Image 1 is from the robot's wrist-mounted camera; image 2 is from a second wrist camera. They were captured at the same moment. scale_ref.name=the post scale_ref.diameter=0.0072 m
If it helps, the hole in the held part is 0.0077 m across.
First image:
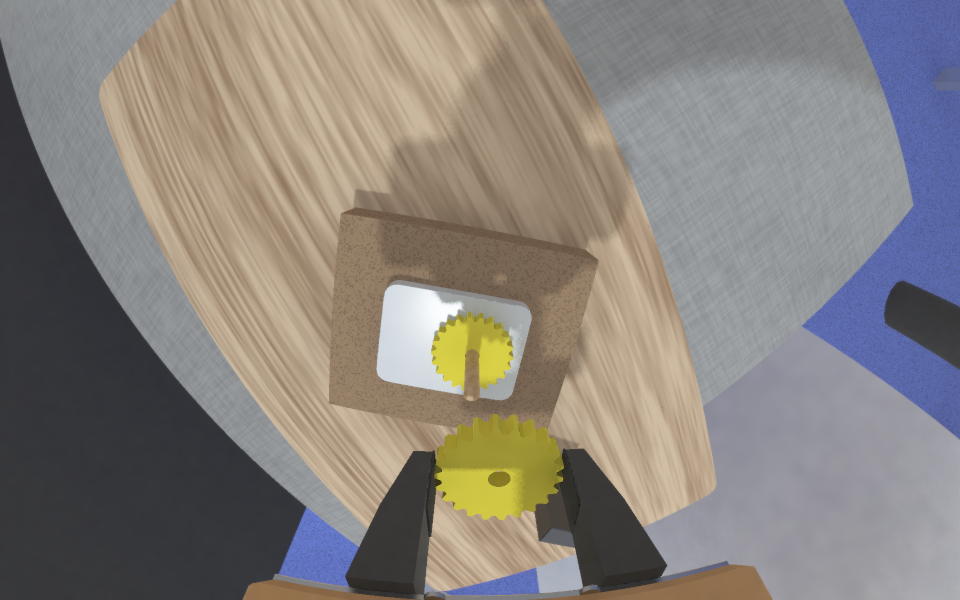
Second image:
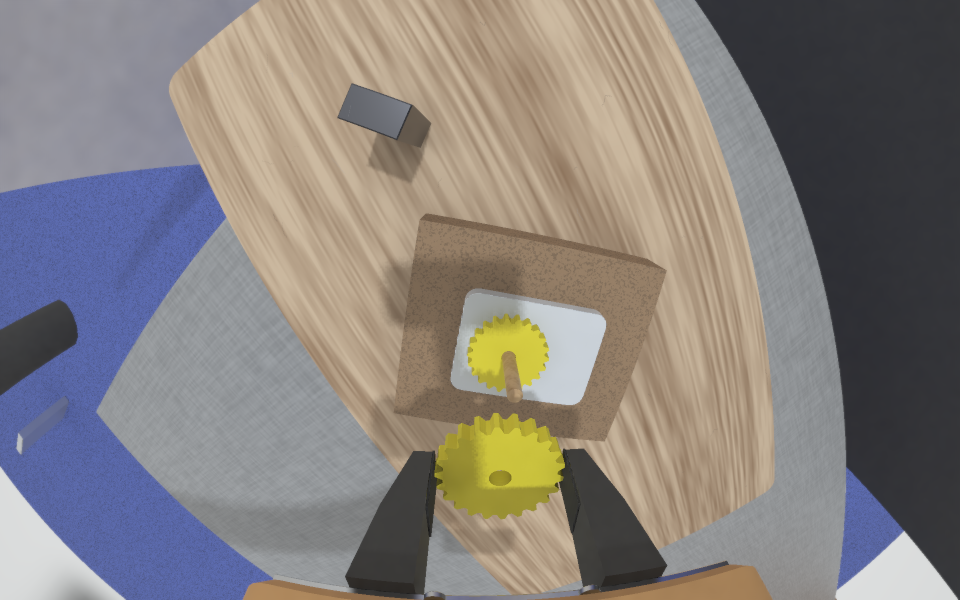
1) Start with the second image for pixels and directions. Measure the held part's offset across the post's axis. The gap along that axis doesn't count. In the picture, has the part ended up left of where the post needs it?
Yes

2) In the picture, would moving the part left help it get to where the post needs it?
No

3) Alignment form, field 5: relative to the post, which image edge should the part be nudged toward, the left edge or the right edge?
Right edge

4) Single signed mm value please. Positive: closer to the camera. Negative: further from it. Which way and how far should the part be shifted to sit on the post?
-2.0
